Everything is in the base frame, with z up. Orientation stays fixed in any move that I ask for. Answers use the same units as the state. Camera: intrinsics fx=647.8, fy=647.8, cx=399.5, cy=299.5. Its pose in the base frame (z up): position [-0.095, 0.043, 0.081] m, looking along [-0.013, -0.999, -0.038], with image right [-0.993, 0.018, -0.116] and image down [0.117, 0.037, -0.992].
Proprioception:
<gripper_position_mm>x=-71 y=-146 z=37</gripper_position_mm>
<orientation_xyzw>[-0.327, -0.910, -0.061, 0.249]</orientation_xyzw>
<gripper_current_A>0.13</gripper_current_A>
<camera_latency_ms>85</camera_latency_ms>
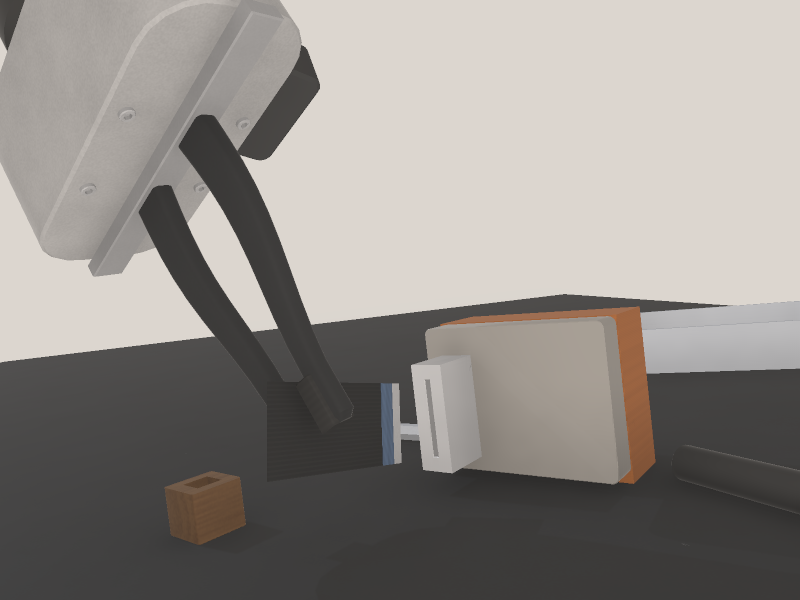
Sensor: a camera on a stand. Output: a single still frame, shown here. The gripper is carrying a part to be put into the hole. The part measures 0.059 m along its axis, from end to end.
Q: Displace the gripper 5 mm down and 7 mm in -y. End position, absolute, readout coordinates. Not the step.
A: x=-71 y=-153 z=32
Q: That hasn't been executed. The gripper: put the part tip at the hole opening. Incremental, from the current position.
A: x=-12 y=-9 z=-2
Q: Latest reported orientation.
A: [-0.327, -0.910, -0.061, 0.249]
